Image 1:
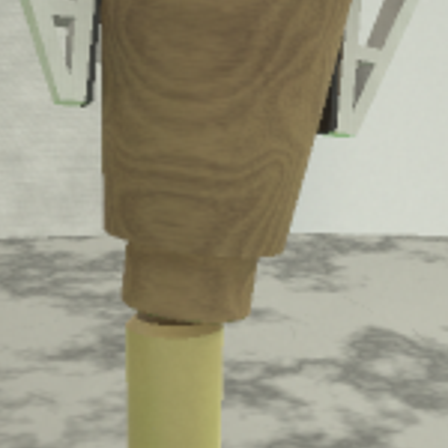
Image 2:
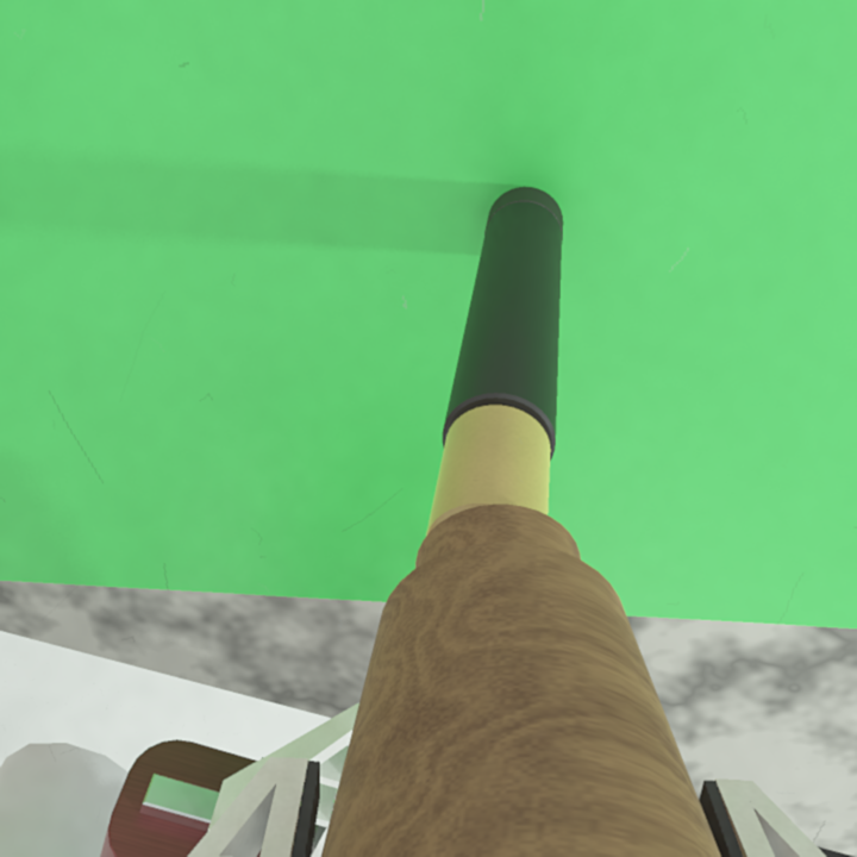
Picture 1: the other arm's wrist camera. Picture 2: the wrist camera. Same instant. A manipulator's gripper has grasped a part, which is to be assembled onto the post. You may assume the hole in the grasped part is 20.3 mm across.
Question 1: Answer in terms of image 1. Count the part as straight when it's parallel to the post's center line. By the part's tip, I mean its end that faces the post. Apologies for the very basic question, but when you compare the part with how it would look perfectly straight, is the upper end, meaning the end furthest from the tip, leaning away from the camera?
Yes
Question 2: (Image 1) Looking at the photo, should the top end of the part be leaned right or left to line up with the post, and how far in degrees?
Left, 6°
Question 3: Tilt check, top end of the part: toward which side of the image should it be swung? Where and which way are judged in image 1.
Left
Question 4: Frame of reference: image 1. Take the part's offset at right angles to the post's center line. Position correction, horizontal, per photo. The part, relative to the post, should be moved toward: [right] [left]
Left
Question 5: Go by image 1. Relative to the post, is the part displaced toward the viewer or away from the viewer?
Away from the viewer
